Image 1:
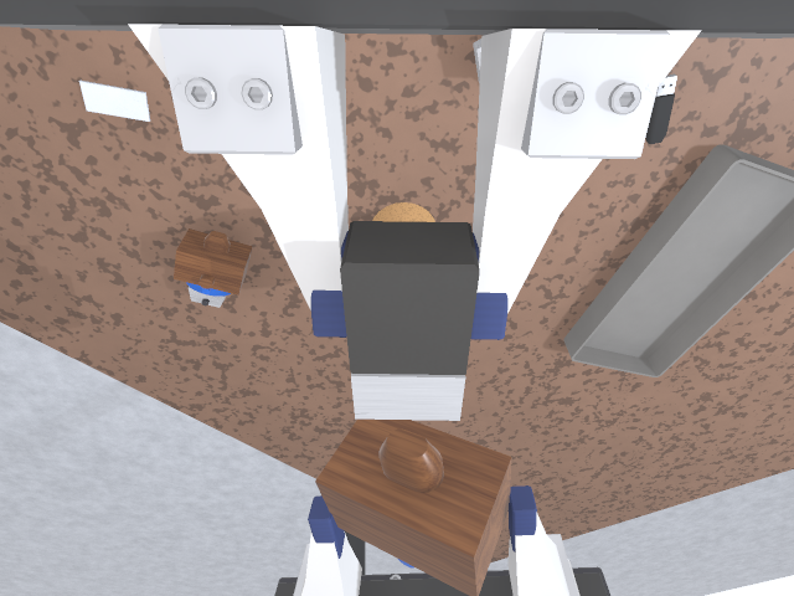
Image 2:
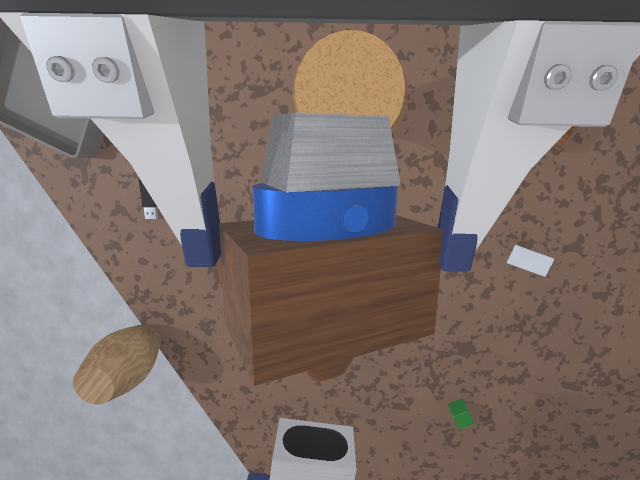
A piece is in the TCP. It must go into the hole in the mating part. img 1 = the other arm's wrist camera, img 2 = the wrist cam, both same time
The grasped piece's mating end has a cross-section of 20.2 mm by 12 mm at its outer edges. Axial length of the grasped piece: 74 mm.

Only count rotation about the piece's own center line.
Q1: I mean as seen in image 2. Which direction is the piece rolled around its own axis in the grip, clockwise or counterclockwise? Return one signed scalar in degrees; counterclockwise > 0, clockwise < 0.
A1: 27
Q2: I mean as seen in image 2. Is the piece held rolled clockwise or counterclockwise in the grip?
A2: counterclockwise
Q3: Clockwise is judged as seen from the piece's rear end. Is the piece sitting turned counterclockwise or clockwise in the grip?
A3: counterclockwise
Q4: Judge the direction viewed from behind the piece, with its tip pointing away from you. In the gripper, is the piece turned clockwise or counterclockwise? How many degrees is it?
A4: counterclockwise, 27°
